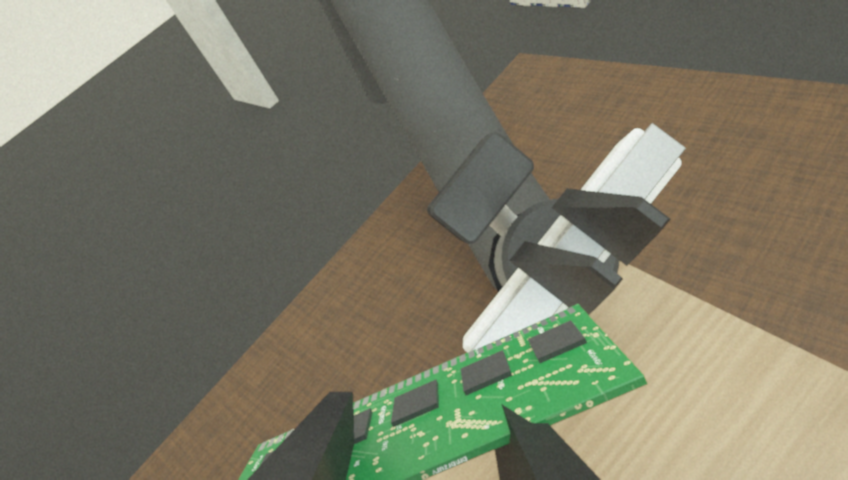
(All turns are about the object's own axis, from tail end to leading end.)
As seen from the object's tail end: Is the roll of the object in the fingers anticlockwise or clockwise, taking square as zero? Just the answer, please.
Anticlockwise
